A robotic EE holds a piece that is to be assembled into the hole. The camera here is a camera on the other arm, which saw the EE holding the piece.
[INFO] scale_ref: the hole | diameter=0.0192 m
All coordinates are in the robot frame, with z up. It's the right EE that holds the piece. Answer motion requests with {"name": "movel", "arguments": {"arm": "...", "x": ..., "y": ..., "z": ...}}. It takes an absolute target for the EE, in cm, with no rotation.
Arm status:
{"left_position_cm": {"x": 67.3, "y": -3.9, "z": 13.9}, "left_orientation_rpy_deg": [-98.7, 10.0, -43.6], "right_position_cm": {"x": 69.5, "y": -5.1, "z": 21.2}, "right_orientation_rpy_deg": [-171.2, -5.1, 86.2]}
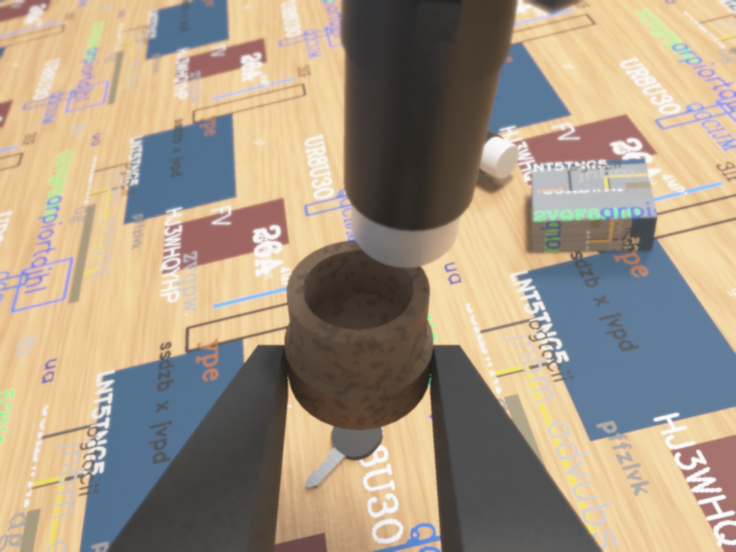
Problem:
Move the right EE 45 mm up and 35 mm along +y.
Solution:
{"name": "movel", "arguments": {"arm": "right", "x": 69.5, "y": -1.6, "z": 25.7}}
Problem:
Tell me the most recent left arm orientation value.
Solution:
[-98.7, 10.0, -43.6]
